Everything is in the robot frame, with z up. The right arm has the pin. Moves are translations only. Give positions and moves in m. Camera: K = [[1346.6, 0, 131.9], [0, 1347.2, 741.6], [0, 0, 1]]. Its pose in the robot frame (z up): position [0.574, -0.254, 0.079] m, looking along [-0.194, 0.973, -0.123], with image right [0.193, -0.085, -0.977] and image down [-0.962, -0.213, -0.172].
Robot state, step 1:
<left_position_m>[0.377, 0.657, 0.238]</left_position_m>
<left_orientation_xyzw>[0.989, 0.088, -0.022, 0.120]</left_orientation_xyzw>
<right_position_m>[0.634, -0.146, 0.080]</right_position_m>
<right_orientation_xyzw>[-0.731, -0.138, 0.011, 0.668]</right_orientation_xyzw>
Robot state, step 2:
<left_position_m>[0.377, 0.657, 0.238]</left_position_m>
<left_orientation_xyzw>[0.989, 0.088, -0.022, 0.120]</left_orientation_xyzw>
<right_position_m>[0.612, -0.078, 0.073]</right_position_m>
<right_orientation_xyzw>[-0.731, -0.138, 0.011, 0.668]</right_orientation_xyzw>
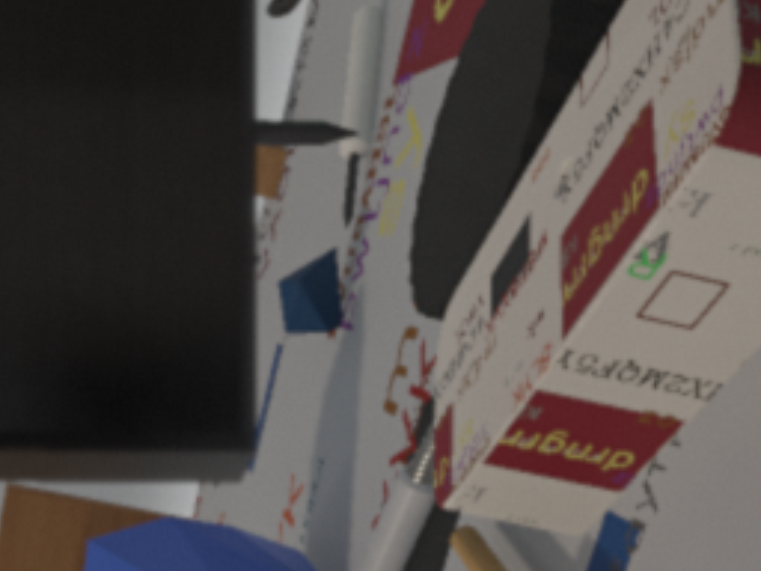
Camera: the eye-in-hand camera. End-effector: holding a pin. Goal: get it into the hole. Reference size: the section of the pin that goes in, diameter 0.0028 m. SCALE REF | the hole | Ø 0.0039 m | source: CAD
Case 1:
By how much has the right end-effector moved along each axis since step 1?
[-0.022, 0.068, -0.007]

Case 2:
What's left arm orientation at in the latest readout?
[0.989, 0.088, -0.022, 0.120]

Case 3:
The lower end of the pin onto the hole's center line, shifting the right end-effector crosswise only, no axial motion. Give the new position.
[0.612, -0.081, 0.073]
